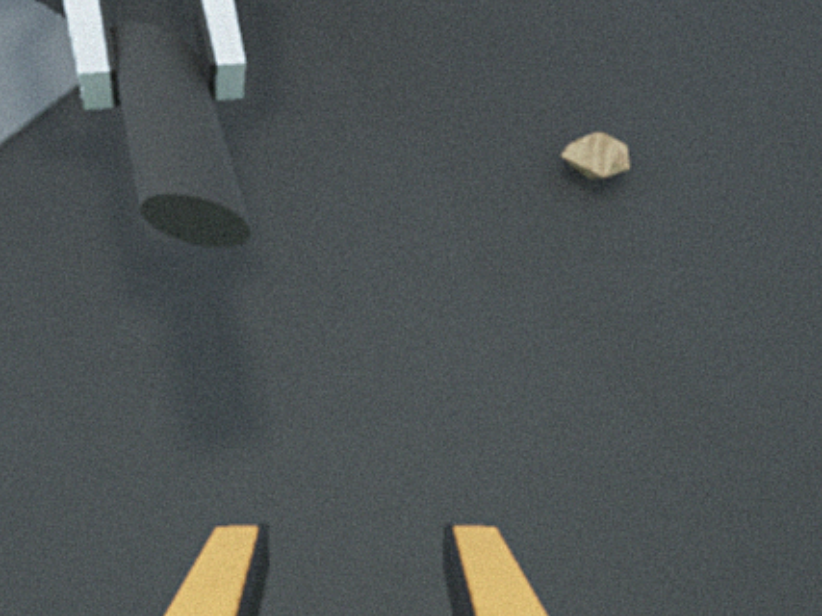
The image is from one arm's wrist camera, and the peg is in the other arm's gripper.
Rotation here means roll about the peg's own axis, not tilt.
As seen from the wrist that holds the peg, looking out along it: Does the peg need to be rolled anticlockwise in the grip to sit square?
no

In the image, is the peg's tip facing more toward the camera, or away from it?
toward
